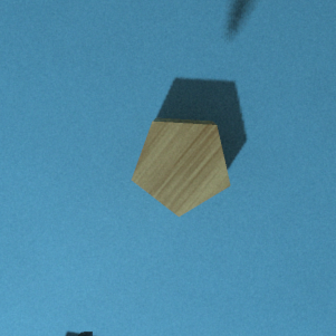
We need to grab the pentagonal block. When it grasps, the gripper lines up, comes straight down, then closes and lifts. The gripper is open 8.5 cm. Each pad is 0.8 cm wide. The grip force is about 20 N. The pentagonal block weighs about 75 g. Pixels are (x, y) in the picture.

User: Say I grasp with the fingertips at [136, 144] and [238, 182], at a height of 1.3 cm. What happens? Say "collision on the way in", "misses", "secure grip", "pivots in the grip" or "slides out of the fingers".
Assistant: secure grip
